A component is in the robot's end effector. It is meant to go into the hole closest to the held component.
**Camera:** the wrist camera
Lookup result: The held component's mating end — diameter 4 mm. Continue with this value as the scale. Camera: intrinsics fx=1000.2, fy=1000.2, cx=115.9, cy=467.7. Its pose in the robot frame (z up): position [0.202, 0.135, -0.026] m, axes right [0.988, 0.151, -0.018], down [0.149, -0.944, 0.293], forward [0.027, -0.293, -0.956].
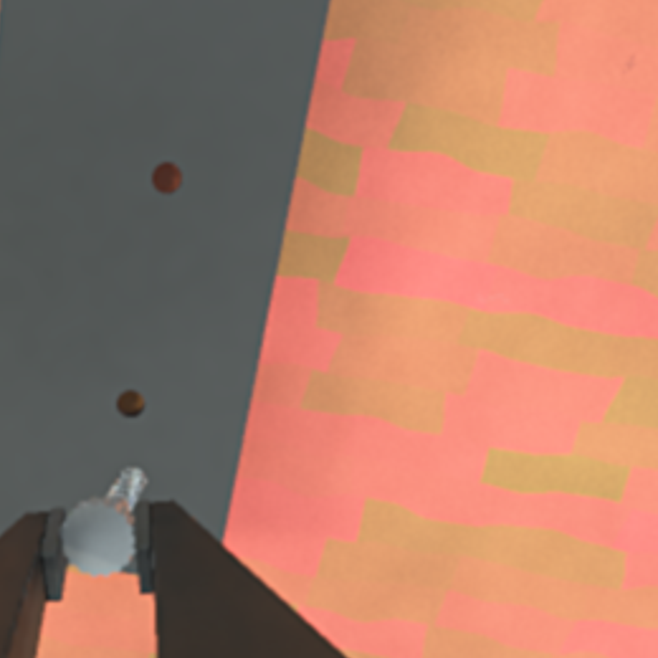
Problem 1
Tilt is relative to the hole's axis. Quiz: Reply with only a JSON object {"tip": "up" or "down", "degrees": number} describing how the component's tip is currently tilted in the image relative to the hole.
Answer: {"tip": "down", "degrees": 3}
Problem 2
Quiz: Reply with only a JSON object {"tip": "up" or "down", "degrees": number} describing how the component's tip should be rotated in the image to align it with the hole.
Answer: {"tip": "up", "degrees": 3}
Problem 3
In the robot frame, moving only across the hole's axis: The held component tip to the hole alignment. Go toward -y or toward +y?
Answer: +y
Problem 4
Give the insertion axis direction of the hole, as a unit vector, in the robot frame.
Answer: [0.00, 0.00, -1.00]
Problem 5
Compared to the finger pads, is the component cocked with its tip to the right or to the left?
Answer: right
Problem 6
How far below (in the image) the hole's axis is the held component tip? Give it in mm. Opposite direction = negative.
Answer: 4.4
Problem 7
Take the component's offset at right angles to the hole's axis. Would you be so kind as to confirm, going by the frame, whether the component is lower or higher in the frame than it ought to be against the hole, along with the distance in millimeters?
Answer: Lower, 4.4 mm
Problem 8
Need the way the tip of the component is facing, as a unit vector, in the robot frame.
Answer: [0.15, -0.03, -0.99]
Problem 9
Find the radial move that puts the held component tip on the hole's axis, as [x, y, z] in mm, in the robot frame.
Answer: [-1.1, 4.3, 0.0]
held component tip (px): (132, 479)
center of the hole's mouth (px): (130, 404)
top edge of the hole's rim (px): (130, 390)
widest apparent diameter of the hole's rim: 29 px
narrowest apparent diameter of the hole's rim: 28 px
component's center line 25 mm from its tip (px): (104, 529)
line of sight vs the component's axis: 17°
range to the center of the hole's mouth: 18.1 cm
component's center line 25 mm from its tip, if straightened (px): (132, 539)
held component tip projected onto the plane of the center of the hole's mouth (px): (133, 427)
